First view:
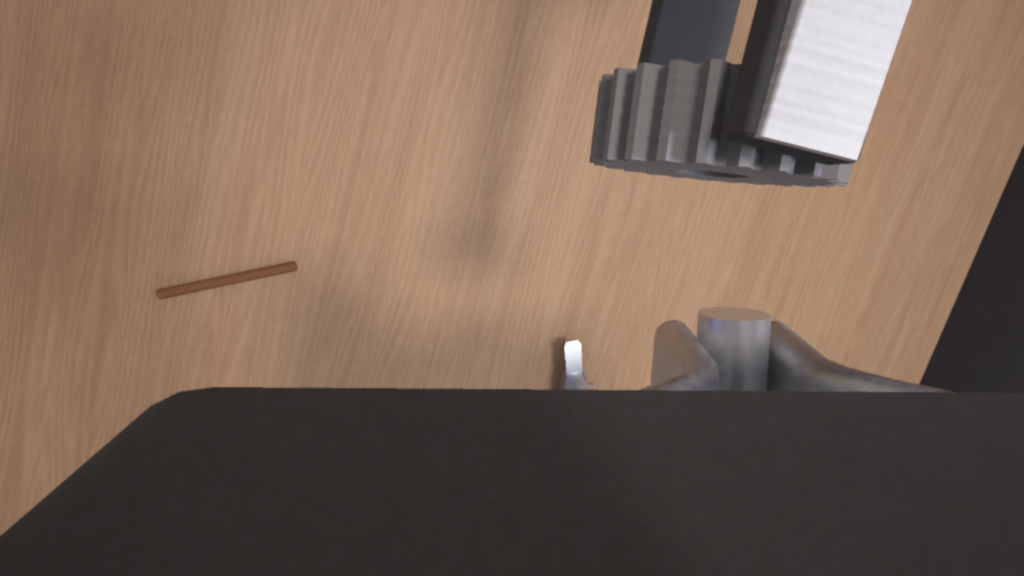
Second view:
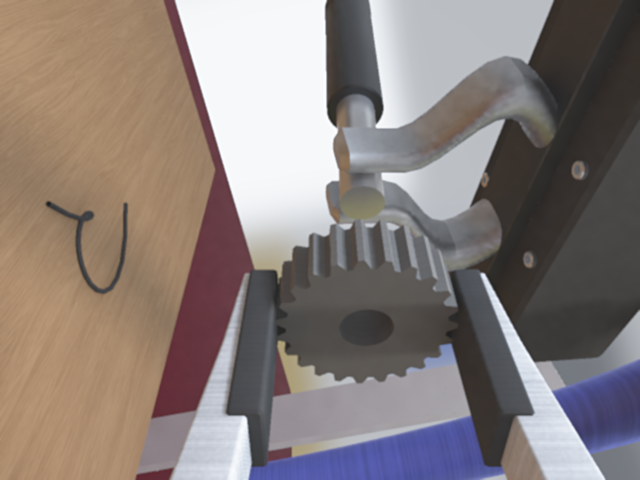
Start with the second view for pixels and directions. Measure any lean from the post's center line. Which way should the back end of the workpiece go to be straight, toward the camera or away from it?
Away from the camera, by 6°.

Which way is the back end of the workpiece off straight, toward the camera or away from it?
Toward the camera, by 6°.

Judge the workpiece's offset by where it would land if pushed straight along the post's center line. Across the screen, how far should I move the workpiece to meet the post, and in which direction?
1.4 mm to the right

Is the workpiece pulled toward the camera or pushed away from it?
pushed
